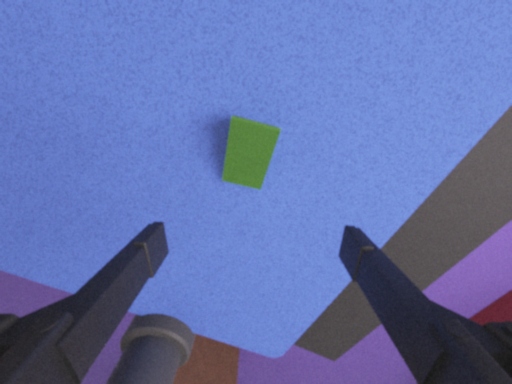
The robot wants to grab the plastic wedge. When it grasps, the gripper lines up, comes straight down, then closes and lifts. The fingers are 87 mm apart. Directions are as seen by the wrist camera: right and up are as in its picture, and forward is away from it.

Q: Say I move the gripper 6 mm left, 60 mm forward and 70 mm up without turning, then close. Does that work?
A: Yes.

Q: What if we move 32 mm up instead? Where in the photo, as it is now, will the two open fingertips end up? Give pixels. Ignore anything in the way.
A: (166, 172) and (340, 176)

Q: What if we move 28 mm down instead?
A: (166, 293) and (341, 296)

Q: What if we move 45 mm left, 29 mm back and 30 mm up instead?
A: (1, 170) and (248, 175)

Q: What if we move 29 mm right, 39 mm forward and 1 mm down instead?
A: (233, 225) and (358, 228)
